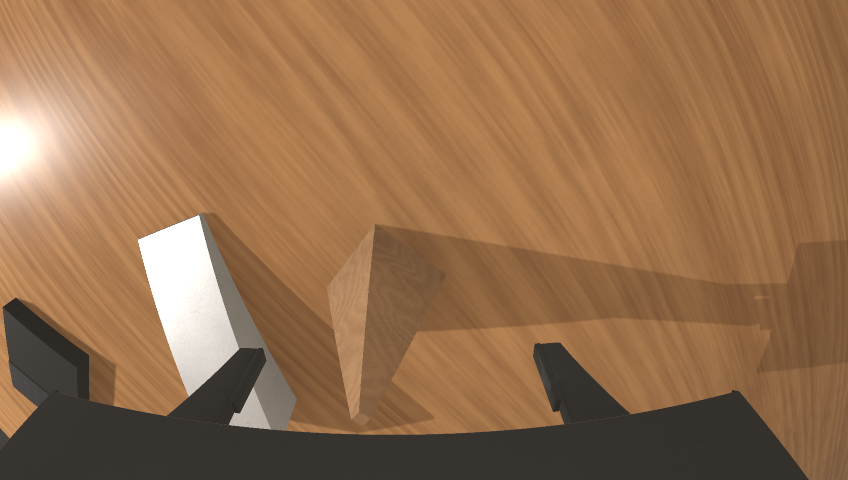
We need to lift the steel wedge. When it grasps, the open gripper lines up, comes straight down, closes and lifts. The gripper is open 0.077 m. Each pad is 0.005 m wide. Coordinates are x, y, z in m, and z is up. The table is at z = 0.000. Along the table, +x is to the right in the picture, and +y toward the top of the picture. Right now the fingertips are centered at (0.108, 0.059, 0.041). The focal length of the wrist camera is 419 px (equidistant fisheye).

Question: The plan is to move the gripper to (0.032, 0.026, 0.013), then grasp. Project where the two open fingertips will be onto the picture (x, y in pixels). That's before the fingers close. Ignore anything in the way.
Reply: (145, 363) and (304, 376)

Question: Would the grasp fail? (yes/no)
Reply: no
